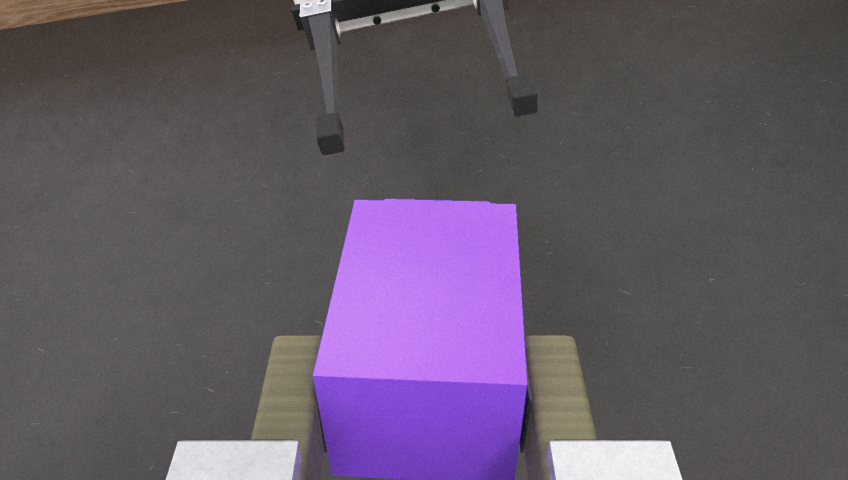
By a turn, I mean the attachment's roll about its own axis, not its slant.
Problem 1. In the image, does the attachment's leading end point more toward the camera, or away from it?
Away
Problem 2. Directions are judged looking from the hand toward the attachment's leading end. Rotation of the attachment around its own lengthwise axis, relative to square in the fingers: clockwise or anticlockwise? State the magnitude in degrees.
1° anticlockwise
